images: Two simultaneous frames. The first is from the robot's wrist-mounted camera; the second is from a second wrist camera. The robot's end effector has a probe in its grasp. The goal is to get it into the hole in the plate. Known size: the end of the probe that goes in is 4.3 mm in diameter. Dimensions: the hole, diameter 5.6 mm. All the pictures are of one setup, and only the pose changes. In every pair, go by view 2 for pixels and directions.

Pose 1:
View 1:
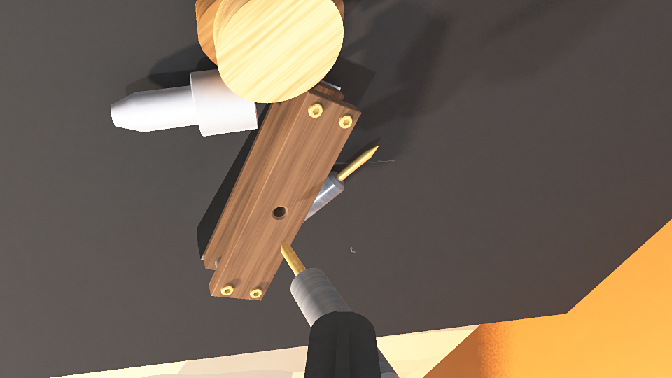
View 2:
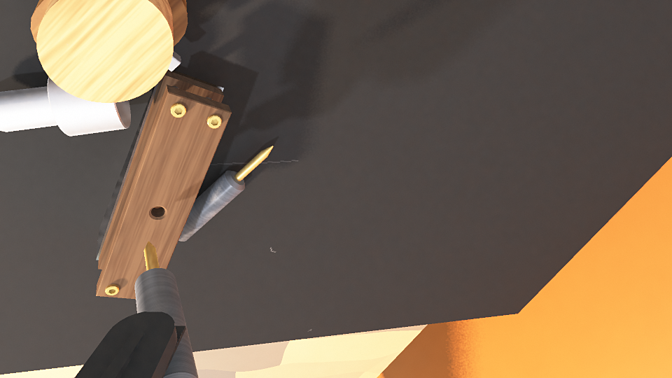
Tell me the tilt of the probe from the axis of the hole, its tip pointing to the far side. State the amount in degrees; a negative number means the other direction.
8
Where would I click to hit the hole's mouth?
(158, 212)

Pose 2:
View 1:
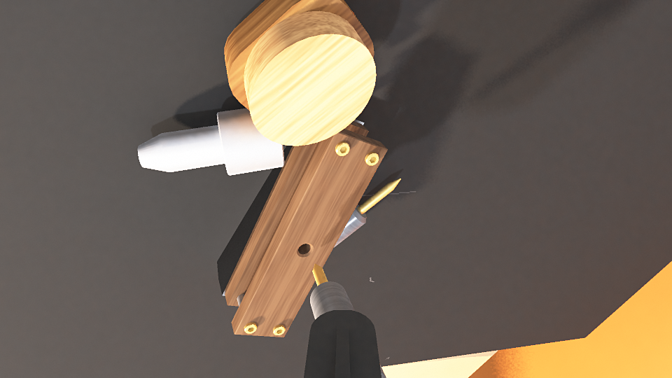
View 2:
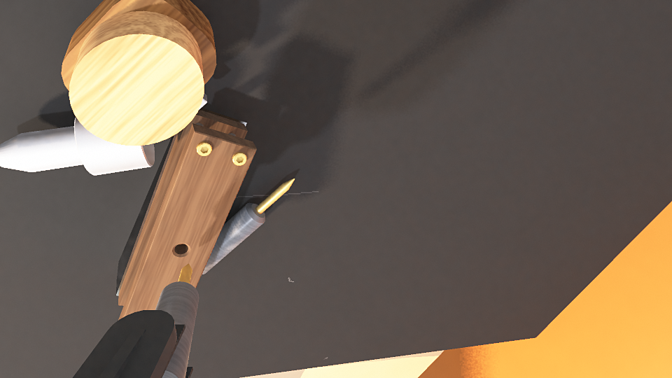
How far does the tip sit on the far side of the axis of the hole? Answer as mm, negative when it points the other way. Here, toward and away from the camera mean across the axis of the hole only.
1.7
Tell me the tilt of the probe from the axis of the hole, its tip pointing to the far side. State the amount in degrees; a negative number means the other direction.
16
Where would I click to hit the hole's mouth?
(181, 250)

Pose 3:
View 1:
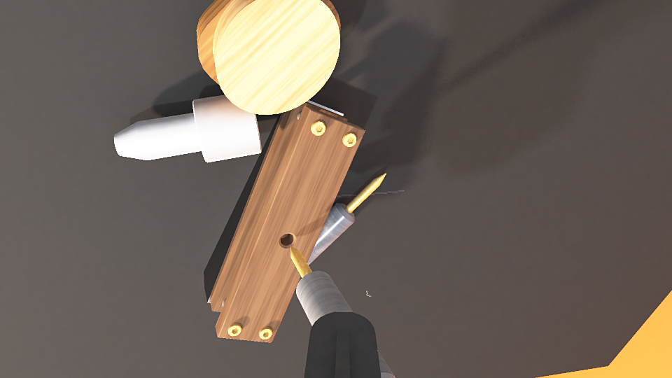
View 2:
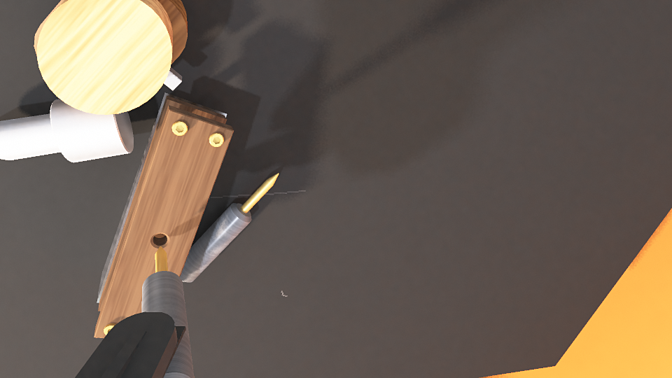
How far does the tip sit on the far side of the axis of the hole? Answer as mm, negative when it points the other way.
0.0
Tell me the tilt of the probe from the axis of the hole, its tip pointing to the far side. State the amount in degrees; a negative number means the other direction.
0
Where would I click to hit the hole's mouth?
(160, 240)

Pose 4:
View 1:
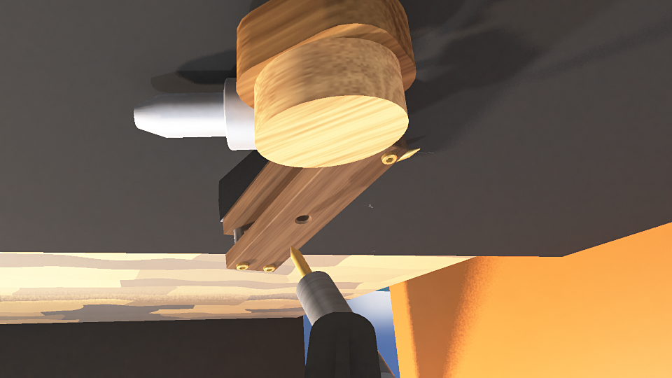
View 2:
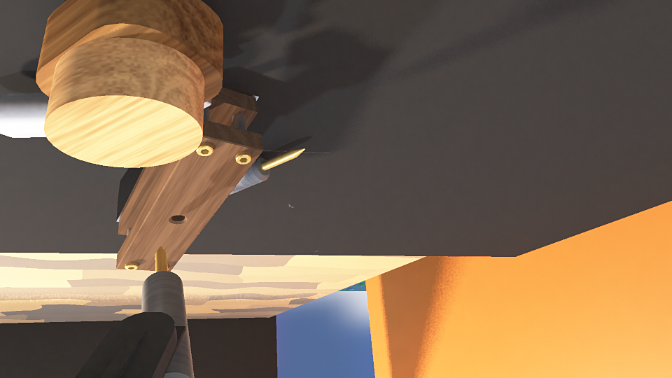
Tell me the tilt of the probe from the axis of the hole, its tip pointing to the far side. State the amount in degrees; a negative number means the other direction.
34
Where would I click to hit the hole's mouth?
(178, 219)

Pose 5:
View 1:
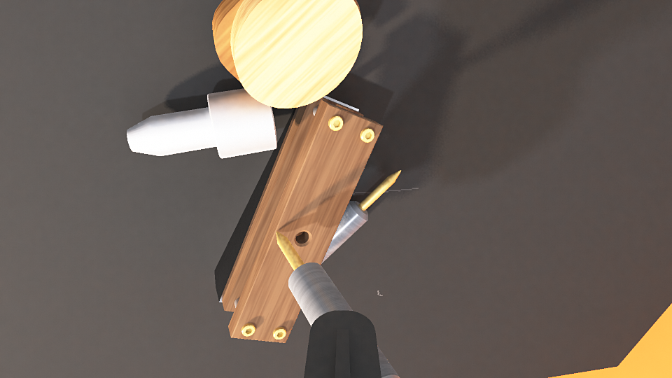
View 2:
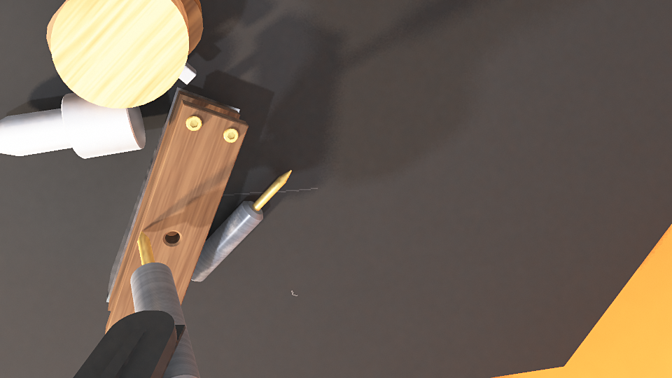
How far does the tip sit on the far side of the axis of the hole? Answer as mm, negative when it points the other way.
-4.2
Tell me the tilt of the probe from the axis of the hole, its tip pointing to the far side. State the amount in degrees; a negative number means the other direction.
-7
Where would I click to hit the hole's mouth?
(172, 238)
